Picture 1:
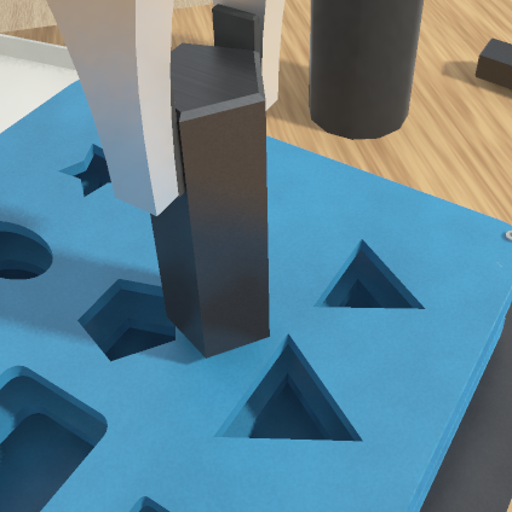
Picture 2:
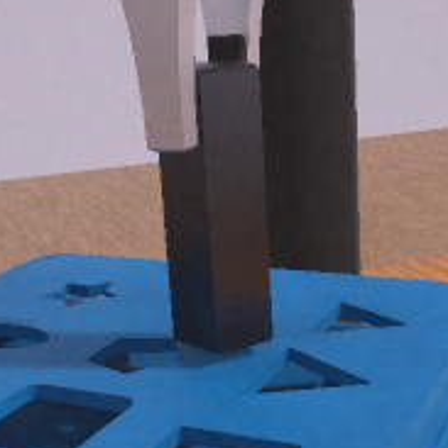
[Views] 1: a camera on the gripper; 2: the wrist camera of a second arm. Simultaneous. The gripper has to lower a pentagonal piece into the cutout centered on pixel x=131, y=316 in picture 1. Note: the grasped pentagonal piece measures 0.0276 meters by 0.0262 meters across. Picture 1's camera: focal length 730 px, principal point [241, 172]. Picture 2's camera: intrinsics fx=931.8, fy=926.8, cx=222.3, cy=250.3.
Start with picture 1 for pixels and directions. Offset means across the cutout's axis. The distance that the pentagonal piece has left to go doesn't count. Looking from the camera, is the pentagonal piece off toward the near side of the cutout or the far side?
Near side
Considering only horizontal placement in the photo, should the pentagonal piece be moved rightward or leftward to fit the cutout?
It should be moved leftward.
